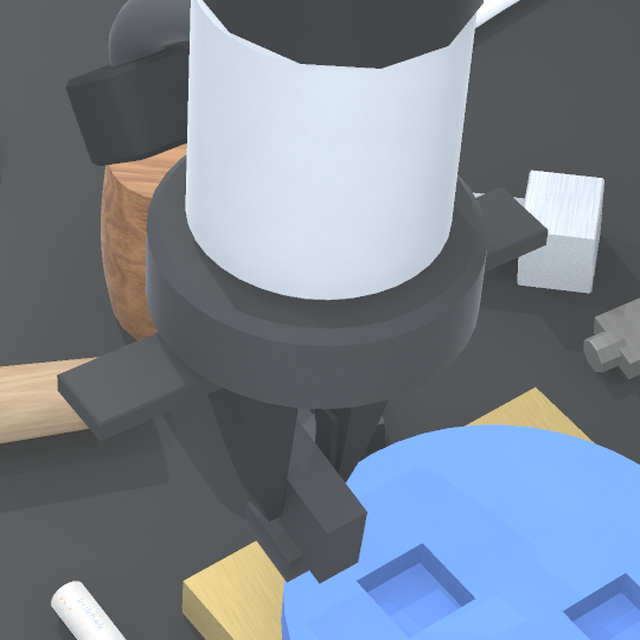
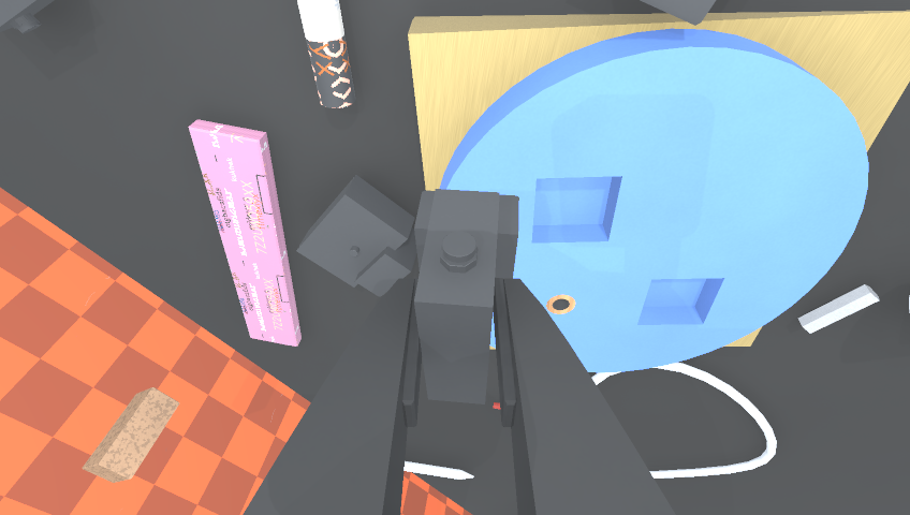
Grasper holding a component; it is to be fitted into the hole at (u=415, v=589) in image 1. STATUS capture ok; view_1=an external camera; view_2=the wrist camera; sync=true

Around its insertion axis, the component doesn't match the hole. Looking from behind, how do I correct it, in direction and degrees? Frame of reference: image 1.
Counter-clockwise by 3°
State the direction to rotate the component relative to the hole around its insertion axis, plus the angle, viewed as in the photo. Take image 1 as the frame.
counterclockwise, 3°
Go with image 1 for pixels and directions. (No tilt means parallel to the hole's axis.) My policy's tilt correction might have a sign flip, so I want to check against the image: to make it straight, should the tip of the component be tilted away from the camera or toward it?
The tip should be tilted toward the camera.
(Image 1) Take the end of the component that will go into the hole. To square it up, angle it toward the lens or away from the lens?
Toward the lens
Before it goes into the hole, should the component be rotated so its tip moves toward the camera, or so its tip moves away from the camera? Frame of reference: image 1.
It should be rotated so its tip moves toward the camera.
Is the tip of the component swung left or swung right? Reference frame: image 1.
It's swung left.
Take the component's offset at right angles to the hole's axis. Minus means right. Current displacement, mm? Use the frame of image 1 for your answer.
32.6 mm
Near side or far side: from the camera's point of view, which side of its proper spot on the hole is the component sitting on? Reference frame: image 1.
Near side
